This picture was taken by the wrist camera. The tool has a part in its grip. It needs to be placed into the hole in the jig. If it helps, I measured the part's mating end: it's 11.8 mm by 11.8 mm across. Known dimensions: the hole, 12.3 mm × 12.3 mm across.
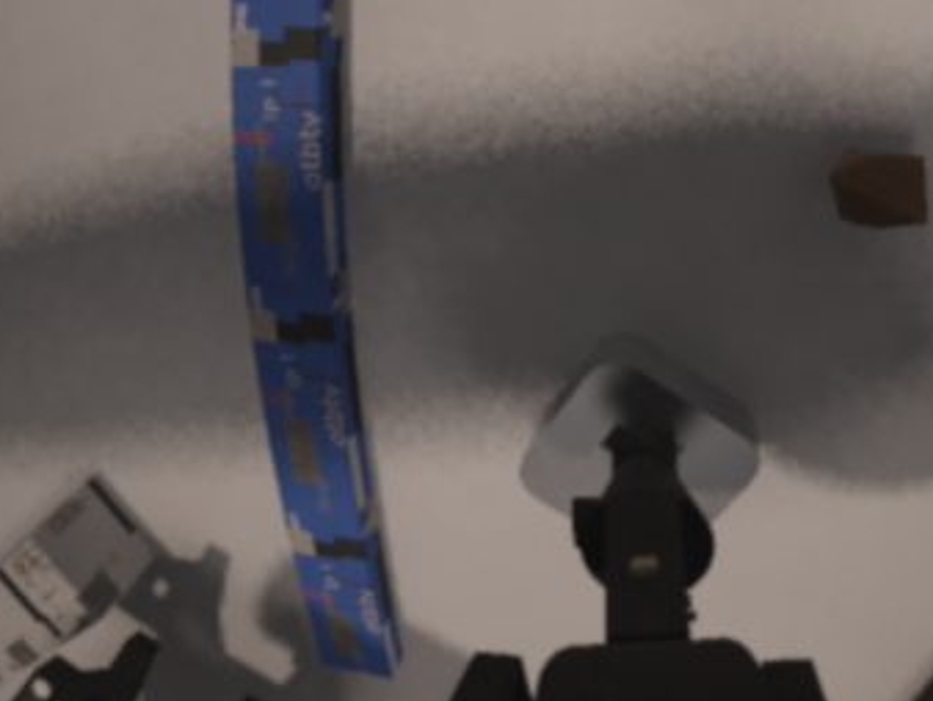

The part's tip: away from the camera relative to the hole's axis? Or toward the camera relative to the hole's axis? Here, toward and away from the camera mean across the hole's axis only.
toward
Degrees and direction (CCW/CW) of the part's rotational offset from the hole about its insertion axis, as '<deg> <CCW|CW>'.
38.2 CCW
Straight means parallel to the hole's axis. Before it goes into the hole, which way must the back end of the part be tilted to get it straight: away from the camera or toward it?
The back end must be tilted 3.2° toward the camera.
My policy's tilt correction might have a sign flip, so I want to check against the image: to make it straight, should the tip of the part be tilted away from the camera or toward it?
The tip should be tilted away from the camera.
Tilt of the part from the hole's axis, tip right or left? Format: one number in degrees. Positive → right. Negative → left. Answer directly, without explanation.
-5.3
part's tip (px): (644, 454)
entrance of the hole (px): (636, 453)
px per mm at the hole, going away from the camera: 4.3
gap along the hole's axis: 4 mm
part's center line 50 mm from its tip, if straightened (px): (621, 644)
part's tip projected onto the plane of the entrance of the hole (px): (645, 444)
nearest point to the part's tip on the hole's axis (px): (635, 463)
